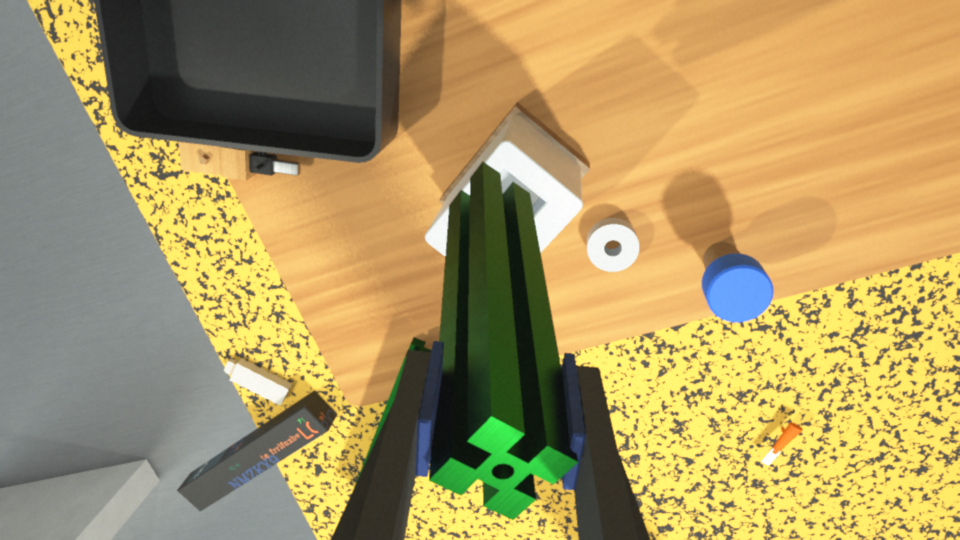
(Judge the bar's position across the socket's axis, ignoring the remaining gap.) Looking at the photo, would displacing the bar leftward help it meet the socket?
No
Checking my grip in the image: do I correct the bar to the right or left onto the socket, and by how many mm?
Right, 7.2 mm
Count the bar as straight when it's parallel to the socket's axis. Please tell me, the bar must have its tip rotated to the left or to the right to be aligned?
To the right.
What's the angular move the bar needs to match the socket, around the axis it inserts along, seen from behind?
2 degrees clockwise
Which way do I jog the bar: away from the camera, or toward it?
away
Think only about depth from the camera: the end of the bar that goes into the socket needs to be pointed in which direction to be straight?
Away from the camera
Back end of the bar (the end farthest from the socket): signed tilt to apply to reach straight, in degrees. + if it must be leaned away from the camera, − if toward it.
-4°
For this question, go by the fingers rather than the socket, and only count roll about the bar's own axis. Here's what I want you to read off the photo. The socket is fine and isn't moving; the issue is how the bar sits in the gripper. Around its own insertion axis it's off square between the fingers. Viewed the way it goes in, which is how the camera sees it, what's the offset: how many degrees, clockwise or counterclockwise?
32 degrees clockwise
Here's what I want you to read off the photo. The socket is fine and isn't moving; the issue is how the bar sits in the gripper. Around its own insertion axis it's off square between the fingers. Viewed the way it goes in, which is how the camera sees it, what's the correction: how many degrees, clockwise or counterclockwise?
32 degrees counterclockwise
